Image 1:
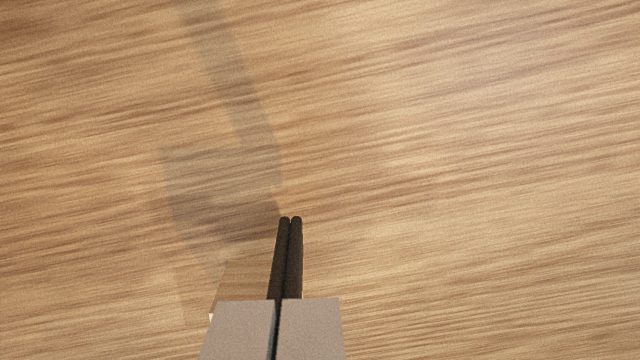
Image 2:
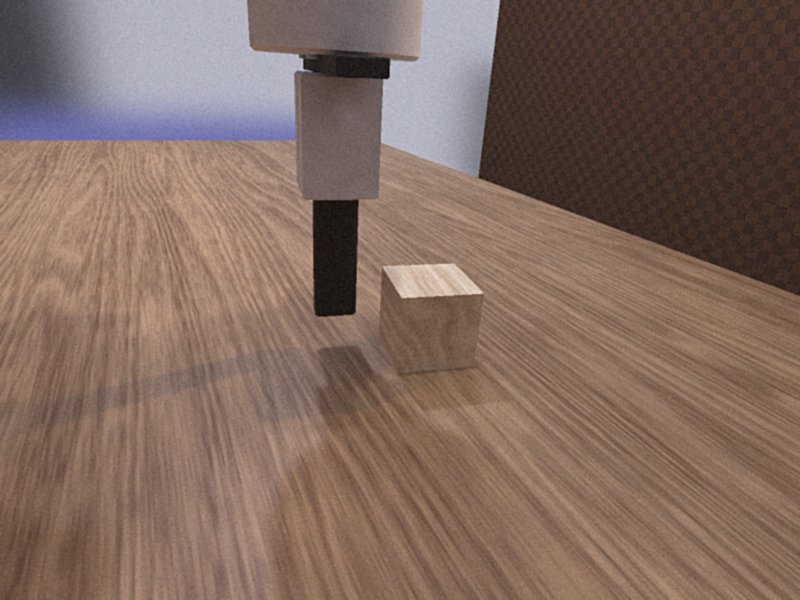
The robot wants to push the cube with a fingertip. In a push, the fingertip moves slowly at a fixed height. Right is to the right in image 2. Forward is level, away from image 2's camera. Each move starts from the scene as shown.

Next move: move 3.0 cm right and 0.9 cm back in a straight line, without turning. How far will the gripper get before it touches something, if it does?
About 1.6 cm

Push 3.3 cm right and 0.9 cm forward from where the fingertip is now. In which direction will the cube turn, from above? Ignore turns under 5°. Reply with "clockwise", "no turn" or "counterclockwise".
clockwise

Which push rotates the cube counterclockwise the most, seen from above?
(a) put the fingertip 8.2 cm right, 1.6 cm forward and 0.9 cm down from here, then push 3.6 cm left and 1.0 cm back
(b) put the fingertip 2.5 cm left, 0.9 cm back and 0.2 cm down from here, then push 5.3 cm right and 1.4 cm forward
(a)

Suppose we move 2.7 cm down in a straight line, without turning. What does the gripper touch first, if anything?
The table

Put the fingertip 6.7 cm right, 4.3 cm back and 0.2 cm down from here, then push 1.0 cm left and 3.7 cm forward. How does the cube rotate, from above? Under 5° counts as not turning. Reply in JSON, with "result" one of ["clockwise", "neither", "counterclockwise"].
{"result": "counterclockwise"}

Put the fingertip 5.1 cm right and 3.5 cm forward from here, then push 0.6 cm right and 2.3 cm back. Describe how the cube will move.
It slides, and turns clockwise by about 15° (seen from above).

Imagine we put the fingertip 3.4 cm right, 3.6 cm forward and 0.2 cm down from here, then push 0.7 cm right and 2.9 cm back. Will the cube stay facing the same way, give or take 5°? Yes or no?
Yes

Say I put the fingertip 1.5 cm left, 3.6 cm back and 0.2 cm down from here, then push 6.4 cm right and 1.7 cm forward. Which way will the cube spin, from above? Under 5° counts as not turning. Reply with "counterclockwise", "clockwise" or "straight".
counterclockwise

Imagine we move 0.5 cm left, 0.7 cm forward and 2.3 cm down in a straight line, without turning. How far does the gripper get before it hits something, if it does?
About 1.6 cm
